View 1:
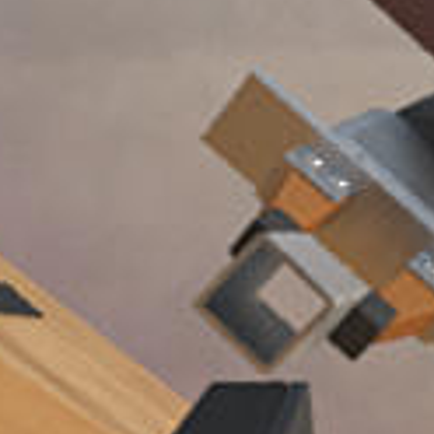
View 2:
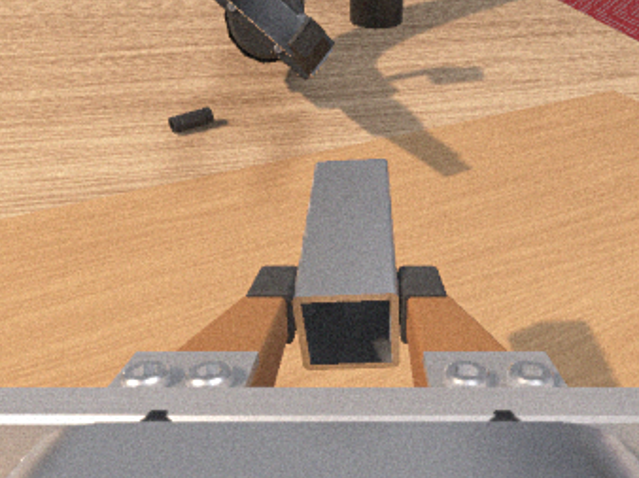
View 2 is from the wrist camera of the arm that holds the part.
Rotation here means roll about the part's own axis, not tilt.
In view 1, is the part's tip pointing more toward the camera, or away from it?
Toward
